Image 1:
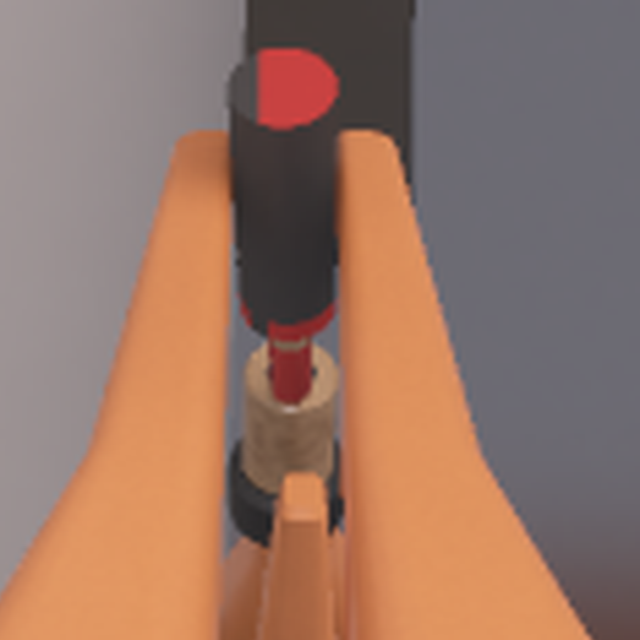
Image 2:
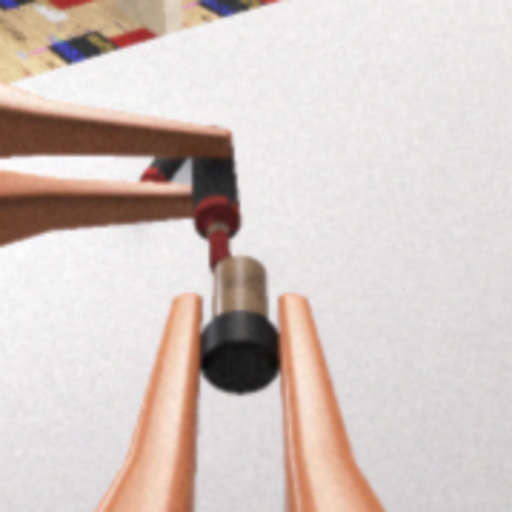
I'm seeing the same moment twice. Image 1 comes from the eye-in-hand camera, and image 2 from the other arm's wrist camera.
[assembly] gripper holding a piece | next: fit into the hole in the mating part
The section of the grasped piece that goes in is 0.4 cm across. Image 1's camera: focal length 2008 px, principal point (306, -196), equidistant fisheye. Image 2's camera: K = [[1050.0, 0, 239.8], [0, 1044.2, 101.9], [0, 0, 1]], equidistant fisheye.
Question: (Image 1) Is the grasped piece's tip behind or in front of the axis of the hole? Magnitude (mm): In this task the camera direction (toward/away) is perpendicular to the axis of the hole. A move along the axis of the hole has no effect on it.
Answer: In front, 3 mm
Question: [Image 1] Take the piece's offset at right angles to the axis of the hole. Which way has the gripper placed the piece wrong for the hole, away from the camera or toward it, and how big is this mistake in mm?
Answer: Toward the camera, 3 mm.
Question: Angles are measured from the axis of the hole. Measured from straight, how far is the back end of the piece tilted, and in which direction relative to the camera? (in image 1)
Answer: 3.5°, toward the camera
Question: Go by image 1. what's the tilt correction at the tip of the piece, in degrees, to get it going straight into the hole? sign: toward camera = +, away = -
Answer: +3.5°
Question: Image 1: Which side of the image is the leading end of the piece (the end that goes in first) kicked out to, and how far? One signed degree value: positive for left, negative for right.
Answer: -2.2°
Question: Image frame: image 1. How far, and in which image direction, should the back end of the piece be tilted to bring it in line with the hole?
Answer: 2.2° to the right
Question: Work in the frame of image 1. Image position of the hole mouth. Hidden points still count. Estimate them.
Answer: (291, 372)
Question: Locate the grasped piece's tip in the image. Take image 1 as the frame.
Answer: (291, 388)
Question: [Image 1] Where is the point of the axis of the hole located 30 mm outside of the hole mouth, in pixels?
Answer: (298, 160)
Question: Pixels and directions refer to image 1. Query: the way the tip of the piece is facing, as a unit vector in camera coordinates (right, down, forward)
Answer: [0.01, 0.79, 0.62]
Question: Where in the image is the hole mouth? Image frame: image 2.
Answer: (240, 274)
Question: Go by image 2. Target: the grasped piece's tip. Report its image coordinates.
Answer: (221, 268)
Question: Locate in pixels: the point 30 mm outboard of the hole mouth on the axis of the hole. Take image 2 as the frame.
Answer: (240, 176)
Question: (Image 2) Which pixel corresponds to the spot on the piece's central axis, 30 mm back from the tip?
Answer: (214, 176)
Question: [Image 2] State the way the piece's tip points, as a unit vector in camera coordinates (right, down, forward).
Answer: [0.06, 0.48, -0.88]
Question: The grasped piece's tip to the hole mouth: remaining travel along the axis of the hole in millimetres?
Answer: 2 mm
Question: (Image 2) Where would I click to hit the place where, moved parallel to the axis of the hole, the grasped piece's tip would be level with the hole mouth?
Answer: (220, 274)
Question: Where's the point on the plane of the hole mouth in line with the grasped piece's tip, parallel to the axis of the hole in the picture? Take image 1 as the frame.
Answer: (290, 398)
